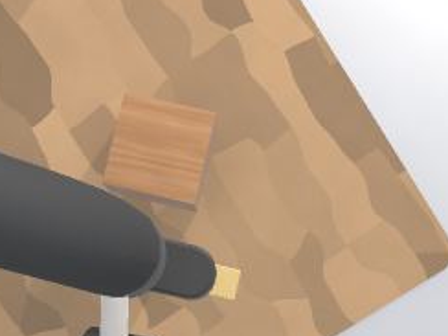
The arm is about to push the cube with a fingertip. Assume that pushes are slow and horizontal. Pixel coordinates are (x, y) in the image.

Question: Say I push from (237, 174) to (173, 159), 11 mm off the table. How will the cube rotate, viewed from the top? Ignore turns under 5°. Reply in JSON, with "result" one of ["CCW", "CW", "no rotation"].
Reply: {"result": "no rotation"}
